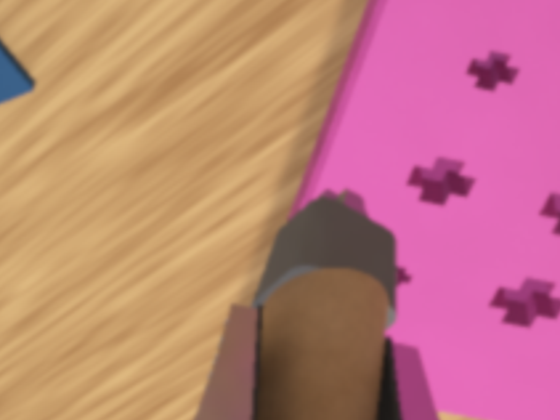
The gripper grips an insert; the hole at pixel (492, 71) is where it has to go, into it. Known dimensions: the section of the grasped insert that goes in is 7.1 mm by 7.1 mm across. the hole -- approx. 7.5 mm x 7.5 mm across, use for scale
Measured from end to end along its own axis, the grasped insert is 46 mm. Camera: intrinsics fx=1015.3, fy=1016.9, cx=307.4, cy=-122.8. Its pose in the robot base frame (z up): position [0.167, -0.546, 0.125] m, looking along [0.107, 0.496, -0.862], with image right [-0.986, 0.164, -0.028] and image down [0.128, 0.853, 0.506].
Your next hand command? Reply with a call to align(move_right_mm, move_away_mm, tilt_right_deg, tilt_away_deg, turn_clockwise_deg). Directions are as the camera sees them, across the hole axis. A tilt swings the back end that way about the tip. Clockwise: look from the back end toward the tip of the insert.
align(22.4, 3.4, 9, -2, -17)

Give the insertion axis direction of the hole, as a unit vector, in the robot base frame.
[0.00, 0.00, -1.00]

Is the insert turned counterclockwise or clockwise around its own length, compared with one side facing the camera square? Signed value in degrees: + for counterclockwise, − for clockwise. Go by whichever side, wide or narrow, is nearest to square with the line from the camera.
-26

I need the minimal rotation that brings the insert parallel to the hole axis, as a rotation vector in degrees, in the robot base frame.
[2, -9, 0]

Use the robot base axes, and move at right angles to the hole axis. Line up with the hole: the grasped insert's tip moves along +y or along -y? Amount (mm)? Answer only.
+y, 4.3 mm

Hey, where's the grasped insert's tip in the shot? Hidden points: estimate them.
(341, 203)

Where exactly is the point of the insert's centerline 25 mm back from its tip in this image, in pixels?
(308, 391)

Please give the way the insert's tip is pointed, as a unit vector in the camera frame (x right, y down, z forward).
[0.17, -0.55, 0.82]

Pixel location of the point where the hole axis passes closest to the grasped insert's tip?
(519, 210)
